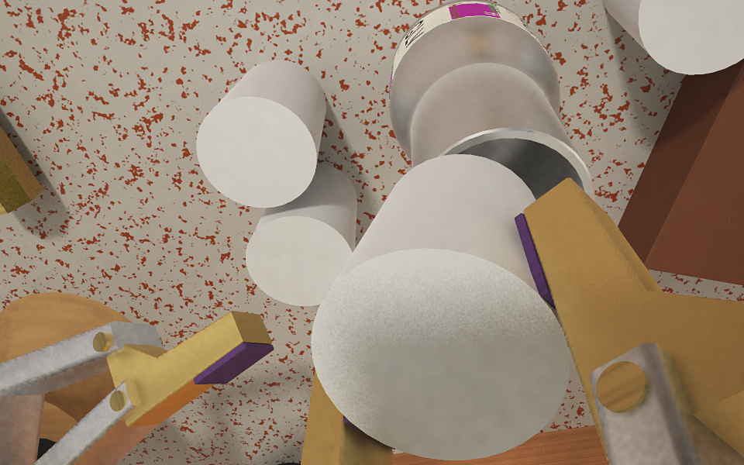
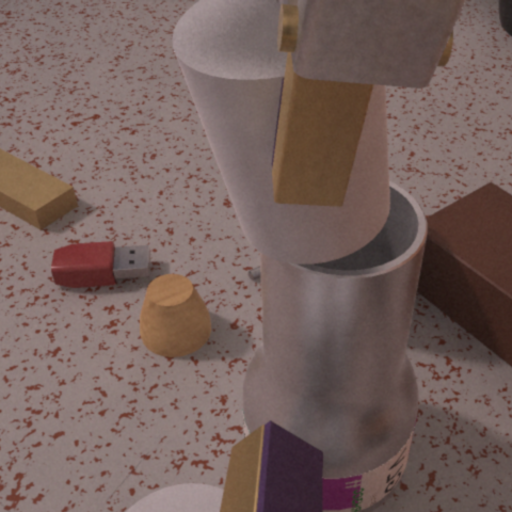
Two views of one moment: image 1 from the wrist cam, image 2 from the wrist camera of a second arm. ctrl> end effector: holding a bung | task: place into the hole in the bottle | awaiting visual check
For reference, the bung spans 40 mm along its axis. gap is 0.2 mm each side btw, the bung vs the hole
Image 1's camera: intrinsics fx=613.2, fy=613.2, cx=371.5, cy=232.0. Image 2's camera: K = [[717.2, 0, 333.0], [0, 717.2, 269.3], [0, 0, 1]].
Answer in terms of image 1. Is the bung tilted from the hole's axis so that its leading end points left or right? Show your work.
Leading end at (460, 229)
30 mm back along its center line: (443, 320)
If it were straight, that would be at (476, 339)
The difference has a component of 28.2 px left
At about 7.11 px/mm, that's 28.2 / 7.11 = 4.0 mm
Its tail end leans asin(4.0 / 30) = 8° that way, so its leading end points right
Final answer: right
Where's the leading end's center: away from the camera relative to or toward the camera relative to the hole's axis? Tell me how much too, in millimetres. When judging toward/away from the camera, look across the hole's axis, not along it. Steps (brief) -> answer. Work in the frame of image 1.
Image 1: leading end at (460, 229), hole at (502, 213)
Image 2: leading end at (315, 209), hole at (343, 218)
Let g be the gap along the axis, d the offset away from image 1's camera, and s the offset to the right in image 1
s ≈ -8.3 mm
In image 1 it looks 0.9 mm out along the axis: 0.51 g + 0.86 d + 0.06 s = 0.9
In image 2 it looks 1.4 mm out along the axis: 0.77 g - 0.23 d + 0.59 s = 1.4
Solving: g = 7.4 mm, d = -2.7 mm
Final answer: toward, 2.7 mm
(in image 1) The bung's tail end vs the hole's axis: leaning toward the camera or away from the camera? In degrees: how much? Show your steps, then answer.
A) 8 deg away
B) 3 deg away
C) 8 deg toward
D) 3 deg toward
Leading end at (460, 229)
30 mm back along its center line: (443, 320)
If it were straight, that would be at (476, 339)
The difference has a component of 22.1 px toward the camera
At about 5.48 px/mm, that's 22.1 / 5.48 = 4.0 mm
Its tail end leans asin(4.0 / 30) = 8° that way, so its leading end points away from the camera
Final answer: C
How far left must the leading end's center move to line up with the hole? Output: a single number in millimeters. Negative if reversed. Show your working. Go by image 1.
Leading end at (460, 229), hole at (502, 213)
Gap along the axis ≈ 7.3 mm
Pushed straight in, it lands at (457, 210)
Its miss has a component of 43.6 px left
Scale that way ≈ 5.25 px/mm
Offset = 43.6 / 5.25 = 8.3 mm
Final answer: -8.3
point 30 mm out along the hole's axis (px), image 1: (529, 311)
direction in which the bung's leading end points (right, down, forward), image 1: [0.21, -0.43, 0.88]
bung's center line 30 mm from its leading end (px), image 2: (287, 74)
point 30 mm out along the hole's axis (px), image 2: (352, 88)
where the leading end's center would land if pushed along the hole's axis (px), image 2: (314, 237)
